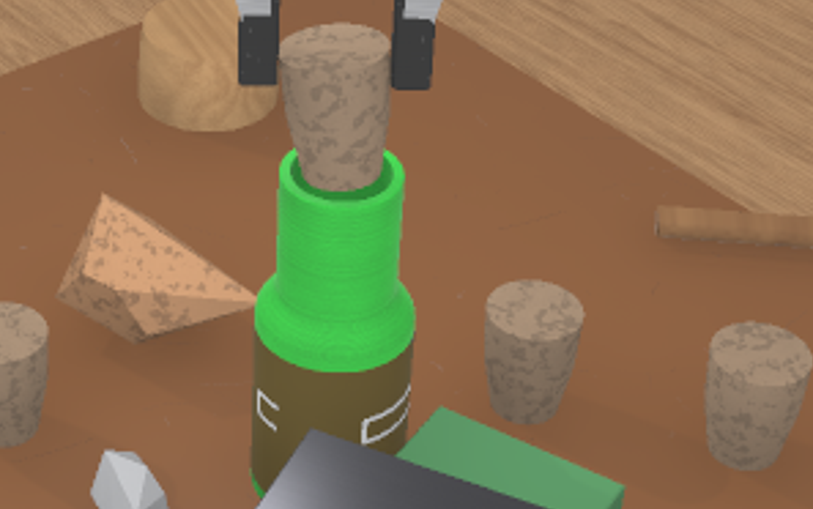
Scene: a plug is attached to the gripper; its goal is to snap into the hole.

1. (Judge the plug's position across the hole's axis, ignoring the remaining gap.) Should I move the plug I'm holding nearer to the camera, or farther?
I should move it farther.
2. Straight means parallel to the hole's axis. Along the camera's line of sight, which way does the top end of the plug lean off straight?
Away from the camera
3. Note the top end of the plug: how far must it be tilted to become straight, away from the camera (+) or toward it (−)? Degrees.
-6°
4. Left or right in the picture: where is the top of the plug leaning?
Left
